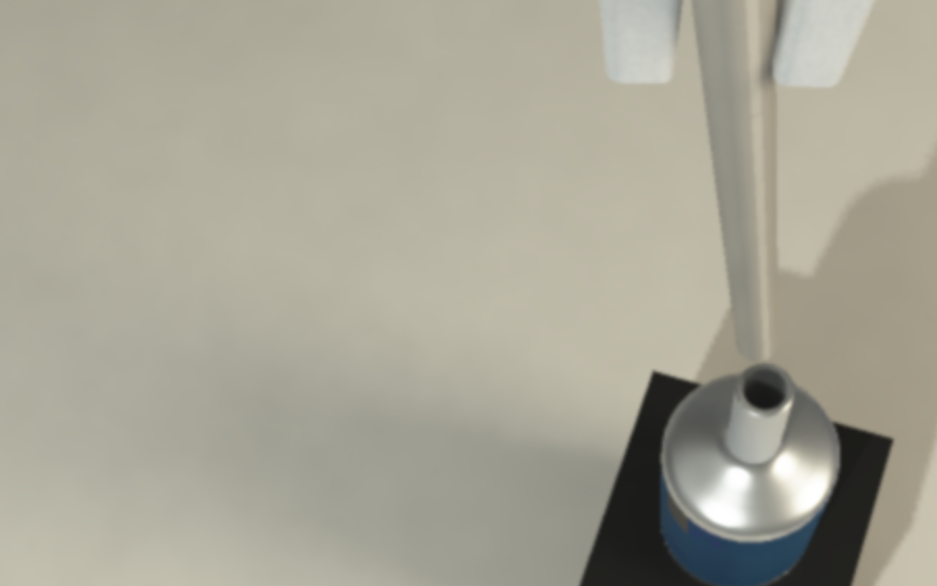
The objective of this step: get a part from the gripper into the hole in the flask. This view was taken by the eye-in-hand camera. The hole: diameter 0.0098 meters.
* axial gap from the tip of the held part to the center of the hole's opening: 9 mm
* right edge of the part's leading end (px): [777, 344]
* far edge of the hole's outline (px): [769, 369]
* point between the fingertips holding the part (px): [721, 32]
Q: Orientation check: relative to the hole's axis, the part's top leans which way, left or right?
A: left
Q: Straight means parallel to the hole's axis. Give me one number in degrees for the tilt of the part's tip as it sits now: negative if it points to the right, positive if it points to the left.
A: -3.8°
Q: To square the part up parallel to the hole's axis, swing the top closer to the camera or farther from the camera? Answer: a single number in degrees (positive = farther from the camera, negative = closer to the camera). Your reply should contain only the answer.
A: +10.1
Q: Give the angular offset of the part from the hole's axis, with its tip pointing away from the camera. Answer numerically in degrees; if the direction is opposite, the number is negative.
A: +10.1
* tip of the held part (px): [756, 341]
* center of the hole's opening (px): [765, 389]
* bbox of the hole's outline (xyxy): [742, 368, 787, 410]
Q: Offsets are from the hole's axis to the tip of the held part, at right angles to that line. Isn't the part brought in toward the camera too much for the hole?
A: No
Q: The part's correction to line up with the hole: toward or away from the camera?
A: Toward
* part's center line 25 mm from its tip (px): [754, 306]
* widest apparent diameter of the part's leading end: 42 px
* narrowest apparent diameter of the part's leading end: 40 px
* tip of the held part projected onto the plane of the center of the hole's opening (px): [753, 358]
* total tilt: 10.8°
